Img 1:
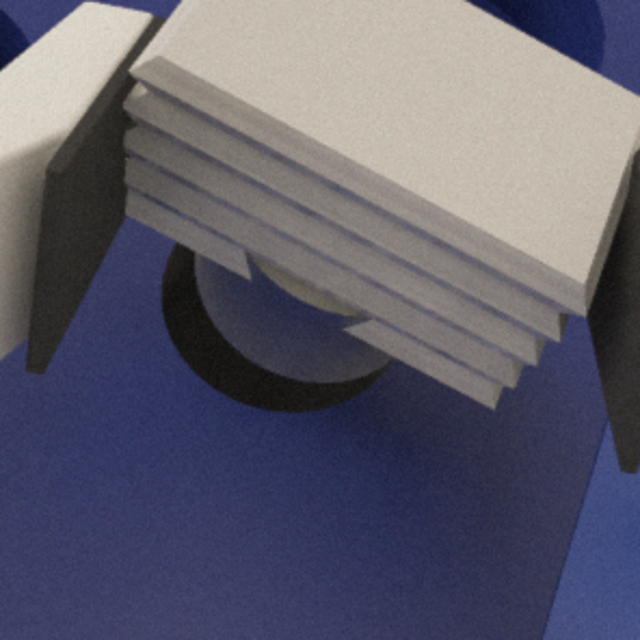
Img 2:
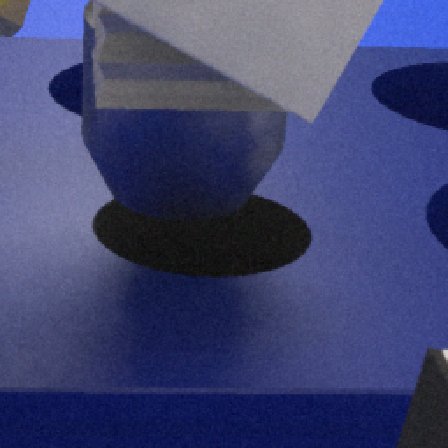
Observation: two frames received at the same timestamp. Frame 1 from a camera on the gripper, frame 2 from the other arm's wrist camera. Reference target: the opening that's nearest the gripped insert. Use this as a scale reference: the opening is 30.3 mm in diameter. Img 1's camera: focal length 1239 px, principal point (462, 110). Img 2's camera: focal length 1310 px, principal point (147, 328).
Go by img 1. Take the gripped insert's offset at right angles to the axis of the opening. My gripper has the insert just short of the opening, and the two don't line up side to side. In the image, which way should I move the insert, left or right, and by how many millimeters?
Left, 1.3 mm
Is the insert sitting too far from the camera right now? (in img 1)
No
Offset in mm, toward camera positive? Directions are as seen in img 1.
3.9 mm
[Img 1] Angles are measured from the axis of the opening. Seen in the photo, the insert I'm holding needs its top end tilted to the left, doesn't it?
Yes
